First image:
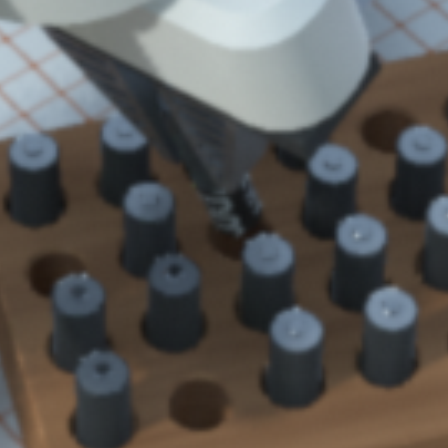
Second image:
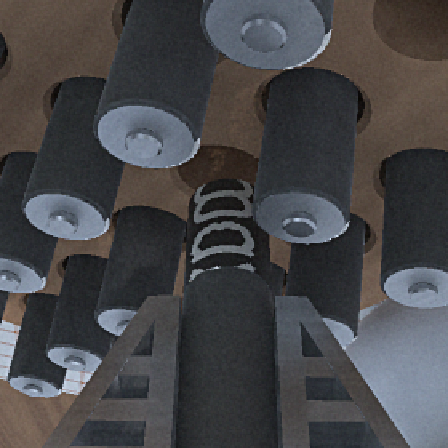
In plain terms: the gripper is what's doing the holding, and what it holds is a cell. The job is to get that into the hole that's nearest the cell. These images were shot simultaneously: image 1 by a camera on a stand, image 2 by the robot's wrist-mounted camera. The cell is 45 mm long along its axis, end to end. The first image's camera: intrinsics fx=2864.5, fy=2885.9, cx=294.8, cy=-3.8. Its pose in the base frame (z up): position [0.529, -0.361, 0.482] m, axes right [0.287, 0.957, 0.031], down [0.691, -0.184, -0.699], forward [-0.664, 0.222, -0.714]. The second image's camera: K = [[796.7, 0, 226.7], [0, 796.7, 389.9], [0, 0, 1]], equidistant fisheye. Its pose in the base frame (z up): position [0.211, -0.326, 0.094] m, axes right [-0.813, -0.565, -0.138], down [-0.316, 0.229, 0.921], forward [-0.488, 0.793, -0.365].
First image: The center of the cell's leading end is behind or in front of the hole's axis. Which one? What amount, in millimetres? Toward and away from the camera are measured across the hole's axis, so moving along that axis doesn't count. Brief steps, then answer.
The first image: tip at (237, 214), hole at (240, 234)
The second image: tip at (228, 207), hole at (220, 177)
Let g be the gap along the axis, d the offset away from the first image's camera, and s the offset to the right in the first image
s ≈ -0.6 mm
In the first image it looks 4.0 mm out along the axis: 0.64 g + 0.77 d = 4.0
In the second image it looks 1.7 mm across the axis (right is positive): 0.7 d - 0.71 s = 1.7
Solving: g = 4.1 mm, d = 1.8 mm
=> behind, 1.8 mm

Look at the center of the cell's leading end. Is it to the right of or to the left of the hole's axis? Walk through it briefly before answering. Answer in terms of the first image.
Tip at (237, 214), hole at (240, 234)
Gap along the axis ≈ 4.1 mm
Pushed straight in, it lands at (237, 227)
Its miss has a component of 3.1 px to the left
Scale that way ≈ 4.88 px/mm
Offset = 3.1 / 4.88 = 0.6 mm
=> left

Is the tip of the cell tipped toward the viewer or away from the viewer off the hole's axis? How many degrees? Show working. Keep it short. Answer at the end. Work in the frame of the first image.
Tip at (237, 214)
10 mm back along its center line: (225, 188)
If it were straight, that would be at (238, 182)
The difference has a component of 4.8 px toward the viewer
At about 3.8 px/mm, that's 4.8 / 3.8 = 1.3 mm
Its back end leans asin(1.3 / 10) = 7° that way, so its tip points away from the viewer
=> away, 7 degrees

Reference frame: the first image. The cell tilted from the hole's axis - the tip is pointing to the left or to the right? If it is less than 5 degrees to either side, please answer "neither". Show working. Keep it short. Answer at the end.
Tip at (237, 214)
10 mm back along its center line: (225, 188)
If it were straight, that would be at (238, 182)
The difference has a component of 13.1 px to the left
At about 4.96 px/mm, that's 13.1 / 4.96 = 2.6 mm
Its back end leans asin(2.6 / 10) = 15° that way, so its tip points to the right
=> right
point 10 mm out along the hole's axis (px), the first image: (241, 202)
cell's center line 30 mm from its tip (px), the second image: (227, 389)
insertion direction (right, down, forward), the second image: [0.14, -0.92, 0.37]
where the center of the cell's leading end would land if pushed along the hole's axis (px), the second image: (232, 183)
